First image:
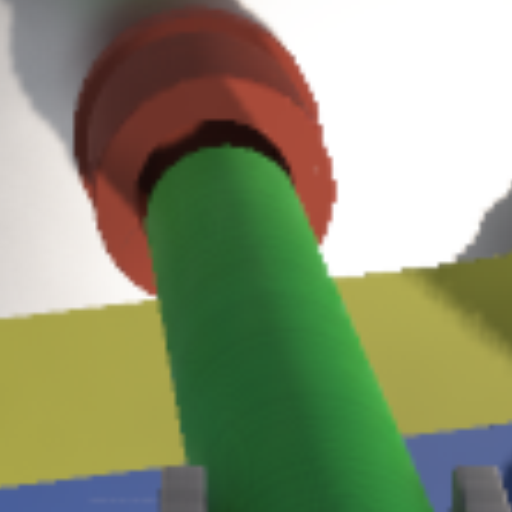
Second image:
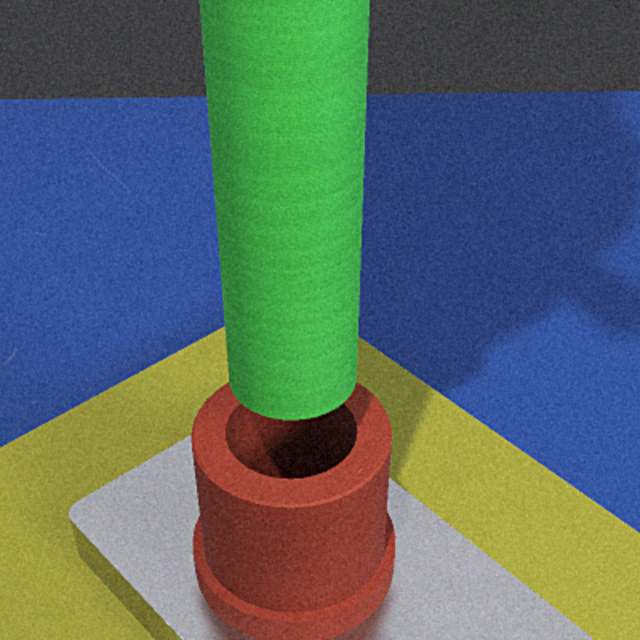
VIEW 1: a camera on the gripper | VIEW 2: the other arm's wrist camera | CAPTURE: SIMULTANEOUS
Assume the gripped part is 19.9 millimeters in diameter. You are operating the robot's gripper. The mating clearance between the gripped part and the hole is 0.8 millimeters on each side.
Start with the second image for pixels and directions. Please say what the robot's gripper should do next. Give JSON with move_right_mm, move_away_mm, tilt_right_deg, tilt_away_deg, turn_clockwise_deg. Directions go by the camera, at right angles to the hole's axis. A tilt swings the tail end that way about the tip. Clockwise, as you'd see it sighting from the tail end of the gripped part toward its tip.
{"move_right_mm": -0.4, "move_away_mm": -0.3, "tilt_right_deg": 0, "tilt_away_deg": 0, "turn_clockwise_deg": 0}
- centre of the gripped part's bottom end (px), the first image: (223, 222)
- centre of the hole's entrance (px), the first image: (215, 198)
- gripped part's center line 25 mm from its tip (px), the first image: (243, 290)
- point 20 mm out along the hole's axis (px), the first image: (229, 247)
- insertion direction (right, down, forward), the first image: [-0.08, -0.43, 0.90]
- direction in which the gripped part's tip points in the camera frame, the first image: [-0.08, -0.43, 0.90]
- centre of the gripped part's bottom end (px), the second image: (292, 375)
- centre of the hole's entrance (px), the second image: (291, 430)
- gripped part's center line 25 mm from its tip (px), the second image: (289, 241)
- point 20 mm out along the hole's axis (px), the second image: (288, 335)
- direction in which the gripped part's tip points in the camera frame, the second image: [0.03, 0.71, 0.71]
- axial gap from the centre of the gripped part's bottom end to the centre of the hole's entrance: 12 mm
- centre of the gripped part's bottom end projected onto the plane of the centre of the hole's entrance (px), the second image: (293, 429)
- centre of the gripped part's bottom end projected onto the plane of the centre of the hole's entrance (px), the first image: (215, 194)
